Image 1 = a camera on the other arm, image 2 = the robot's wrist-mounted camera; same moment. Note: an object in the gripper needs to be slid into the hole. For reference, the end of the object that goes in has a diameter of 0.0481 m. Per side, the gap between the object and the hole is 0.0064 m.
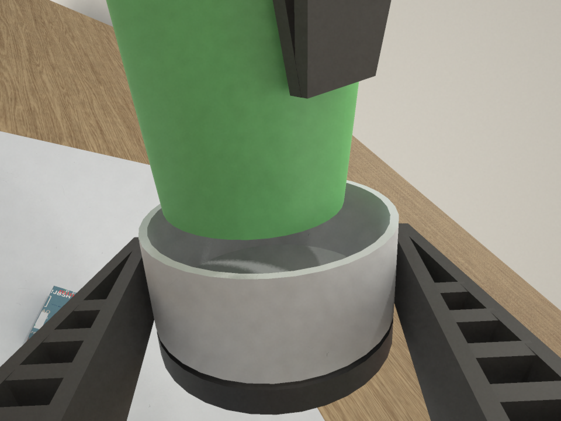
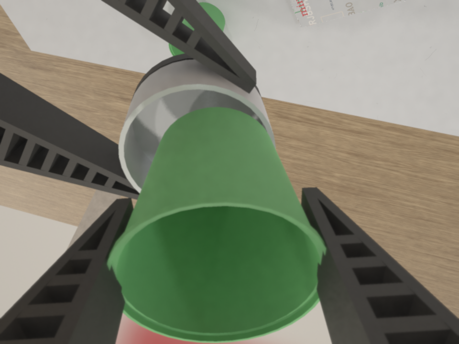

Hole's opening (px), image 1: [268, 212]
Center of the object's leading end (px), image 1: [253, 198]
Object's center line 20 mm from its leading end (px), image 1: [249, 125]
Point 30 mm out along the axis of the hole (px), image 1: [260, 93]
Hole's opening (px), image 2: [198, 157]
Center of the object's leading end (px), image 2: [216, 159]
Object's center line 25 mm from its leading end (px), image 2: [217, 198]
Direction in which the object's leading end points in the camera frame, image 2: [-0.05, -0.60, 0.80]
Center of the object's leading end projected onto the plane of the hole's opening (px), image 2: [216, 156]
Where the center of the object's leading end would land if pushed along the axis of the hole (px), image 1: [254, 204]
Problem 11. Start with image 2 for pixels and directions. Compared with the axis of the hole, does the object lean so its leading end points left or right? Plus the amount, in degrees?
1° right
